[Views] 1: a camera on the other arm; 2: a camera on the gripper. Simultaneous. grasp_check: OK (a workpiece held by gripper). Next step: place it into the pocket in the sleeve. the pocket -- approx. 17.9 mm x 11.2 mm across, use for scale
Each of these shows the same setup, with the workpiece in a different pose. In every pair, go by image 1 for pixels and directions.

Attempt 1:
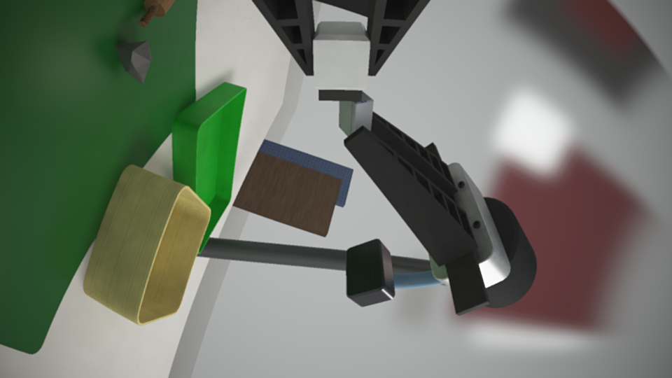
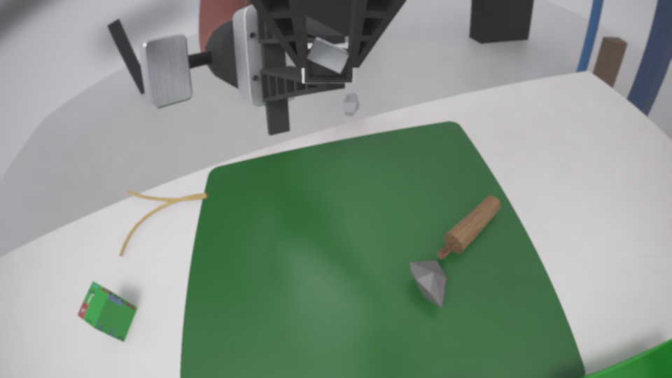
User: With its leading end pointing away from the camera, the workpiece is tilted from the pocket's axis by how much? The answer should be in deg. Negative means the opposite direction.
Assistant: 0
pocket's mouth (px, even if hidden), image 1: (339, 88)
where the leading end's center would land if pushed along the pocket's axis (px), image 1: (356, 89)

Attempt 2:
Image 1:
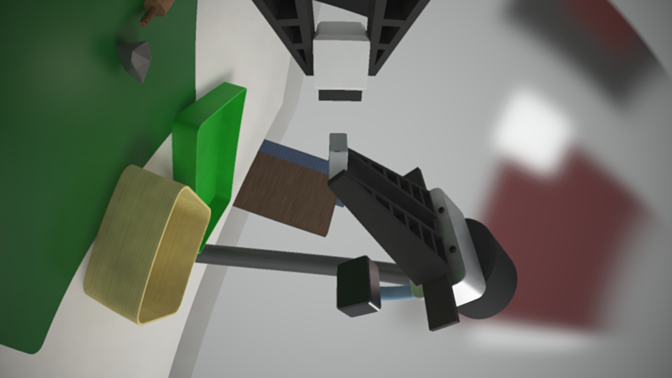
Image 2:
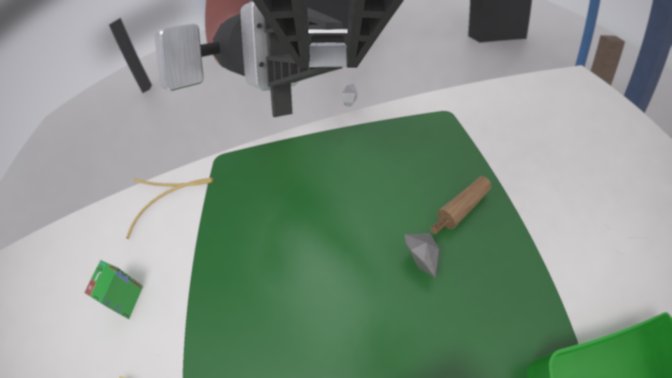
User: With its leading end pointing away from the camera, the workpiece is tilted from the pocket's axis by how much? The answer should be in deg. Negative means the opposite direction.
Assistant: 0
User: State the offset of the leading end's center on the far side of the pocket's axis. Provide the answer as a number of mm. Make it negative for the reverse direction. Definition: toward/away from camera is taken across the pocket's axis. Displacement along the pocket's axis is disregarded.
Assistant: 0.0
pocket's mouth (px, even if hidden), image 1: (339, 88)
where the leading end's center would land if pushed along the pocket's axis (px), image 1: (339, 88)

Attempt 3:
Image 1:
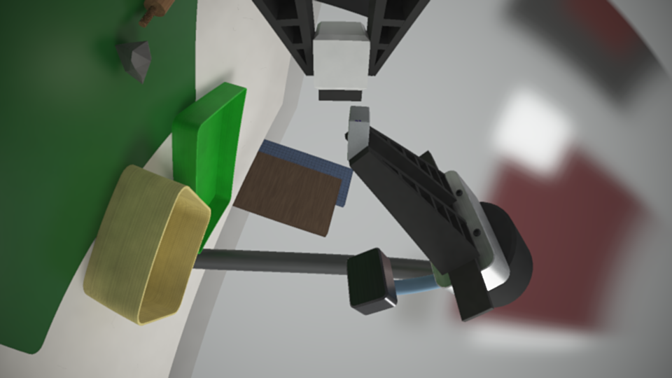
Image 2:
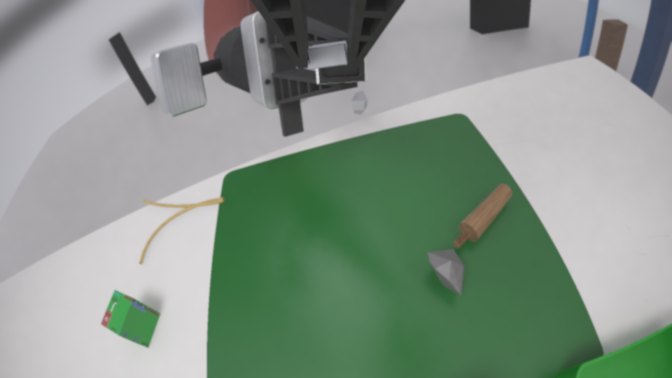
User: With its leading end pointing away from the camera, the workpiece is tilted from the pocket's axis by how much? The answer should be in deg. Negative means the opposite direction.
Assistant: 5
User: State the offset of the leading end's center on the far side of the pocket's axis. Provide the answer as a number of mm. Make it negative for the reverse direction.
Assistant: -4.2
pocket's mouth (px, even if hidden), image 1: (339, 88)
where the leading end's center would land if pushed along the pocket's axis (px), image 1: (361, 94)

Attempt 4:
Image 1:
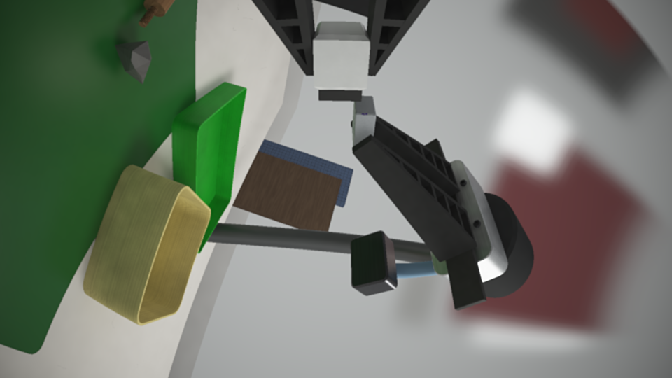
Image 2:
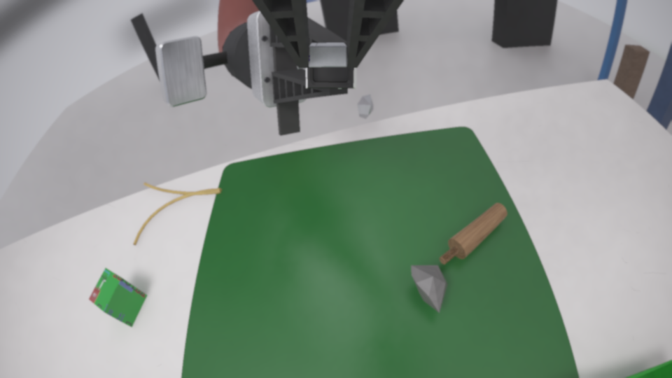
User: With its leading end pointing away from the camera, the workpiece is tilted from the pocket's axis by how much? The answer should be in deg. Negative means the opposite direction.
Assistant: -4
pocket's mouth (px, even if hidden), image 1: (339, 88)
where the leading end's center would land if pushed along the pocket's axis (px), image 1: (365, 90)
